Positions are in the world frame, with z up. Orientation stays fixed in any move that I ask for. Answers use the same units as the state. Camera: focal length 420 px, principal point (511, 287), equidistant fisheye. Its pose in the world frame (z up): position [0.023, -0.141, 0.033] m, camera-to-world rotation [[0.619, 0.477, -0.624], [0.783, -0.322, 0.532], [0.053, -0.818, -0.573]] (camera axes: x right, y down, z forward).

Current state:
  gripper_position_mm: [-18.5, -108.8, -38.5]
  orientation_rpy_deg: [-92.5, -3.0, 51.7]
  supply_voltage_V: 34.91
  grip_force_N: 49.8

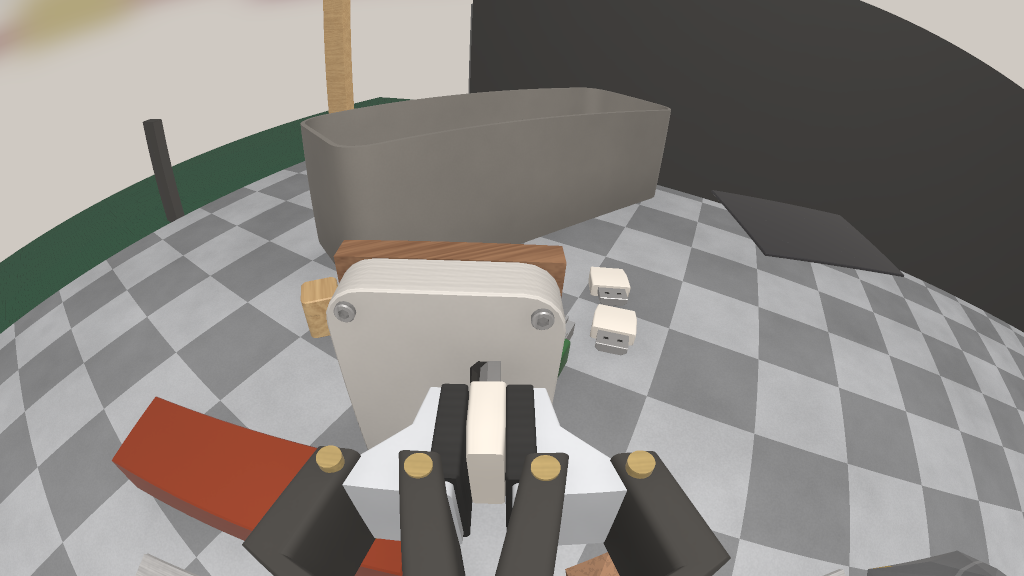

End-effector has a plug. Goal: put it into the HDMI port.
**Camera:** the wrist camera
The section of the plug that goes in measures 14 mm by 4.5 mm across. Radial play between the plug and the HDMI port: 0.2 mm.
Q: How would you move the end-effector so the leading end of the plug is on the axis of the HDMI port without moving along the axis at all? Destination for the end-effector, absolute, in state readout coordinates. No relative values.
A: [-20.1, -110.9, -40.6]

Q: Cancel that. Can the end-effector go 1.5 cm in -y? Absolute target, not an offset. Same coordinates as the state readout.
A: [-18.5, -123.8, -38.5]
